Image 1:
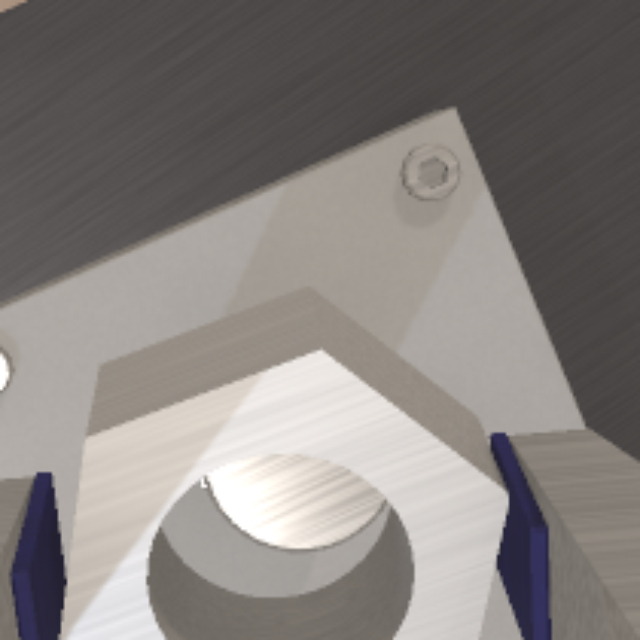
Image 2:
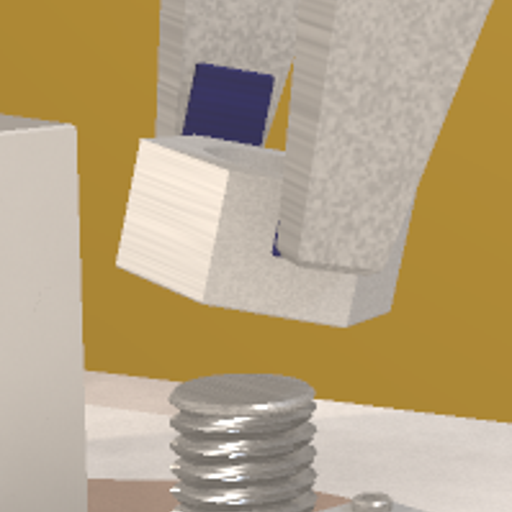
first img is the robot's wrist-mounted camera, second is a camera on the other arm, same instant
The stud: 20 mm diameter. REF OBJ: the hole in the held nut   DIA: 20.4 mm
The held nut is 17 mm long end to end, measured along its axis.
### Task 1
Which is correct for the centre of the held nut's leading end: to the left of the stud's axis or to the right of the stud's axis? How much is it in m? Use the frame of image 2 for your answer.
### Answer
0.0018 m right
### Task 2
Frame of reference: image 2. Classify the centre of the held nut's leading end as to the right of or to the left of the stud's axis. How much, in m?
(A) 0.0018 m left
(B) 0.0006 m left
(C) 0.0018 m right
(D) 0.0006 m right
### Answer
C
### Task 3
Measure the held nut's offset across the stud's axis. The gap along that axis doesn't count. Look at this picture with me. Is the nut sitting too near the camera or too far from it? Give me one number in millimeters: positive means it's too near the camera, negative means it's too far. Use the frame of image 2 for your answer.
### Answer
+3.5 mm
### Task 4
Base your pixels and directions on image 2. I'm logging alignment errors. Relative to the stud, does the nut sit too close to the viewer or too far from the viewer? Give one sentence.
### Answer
It sits too close to the viewer.
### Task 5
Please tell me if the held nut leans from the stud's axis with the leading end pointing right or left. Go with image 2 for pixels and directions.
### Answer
left
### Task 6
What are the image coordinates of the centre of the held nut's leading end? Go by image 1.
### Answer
(273, 490)
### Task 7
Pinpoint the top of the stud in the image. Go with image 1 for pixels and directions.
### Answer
(302, 454)
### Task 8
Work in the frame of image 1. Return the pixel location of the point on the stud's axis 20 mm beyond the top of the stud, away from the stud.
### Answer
(326, 494)
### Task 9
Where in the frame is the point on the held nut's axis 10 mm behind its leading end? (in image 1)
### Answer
(277, 539)
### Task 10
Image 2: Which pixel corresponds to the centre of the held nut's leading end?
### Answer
(254, 290)
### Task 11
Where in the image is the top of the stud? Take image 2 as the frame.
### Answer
(242, 388)
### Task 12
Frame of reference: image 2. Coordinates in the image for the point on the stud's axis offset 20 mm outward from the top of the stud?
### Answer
(240, 241)
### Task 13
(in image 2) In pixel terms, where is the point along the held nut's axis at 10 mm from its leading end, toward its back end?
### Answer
(270, 216)
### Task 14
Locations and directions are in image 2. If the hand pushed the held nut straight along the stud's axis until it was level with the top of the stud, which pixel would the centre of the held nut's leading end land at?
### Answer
(256, 394)
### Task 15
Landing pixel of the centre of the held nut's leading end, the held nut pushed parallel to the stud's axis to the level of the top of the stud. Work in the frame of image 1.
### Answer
(261, 462)
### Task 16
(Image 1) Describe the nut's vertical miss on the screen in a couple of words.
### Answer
Too far down
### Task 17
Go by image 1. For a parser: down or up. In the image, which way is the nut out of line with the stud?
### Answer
down
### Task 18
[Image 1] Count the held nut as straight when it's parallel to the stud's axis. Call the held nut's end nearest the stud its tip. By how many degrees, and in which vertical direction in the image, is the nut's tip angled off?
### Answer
12° up
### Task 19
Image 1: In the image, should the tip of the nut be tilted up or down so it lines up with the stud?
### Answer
down
